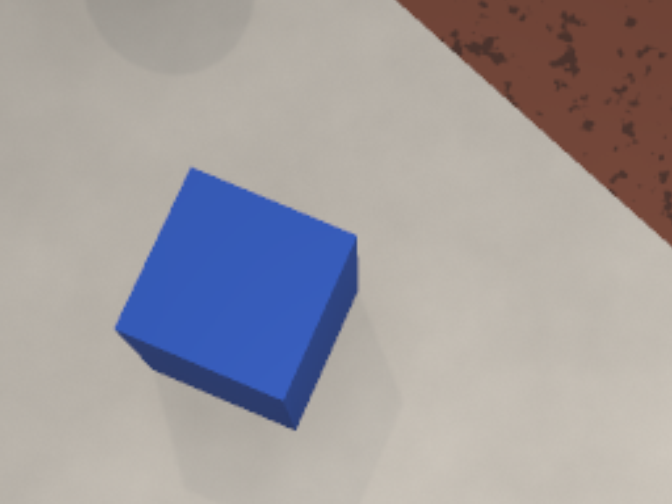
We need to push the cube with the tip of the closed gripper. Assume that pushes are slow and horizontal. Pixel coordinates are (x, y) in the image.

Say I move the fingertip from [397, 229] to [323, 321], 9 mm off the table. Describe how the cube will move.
It slides, and turns clockwise by about 25° (seen from above).
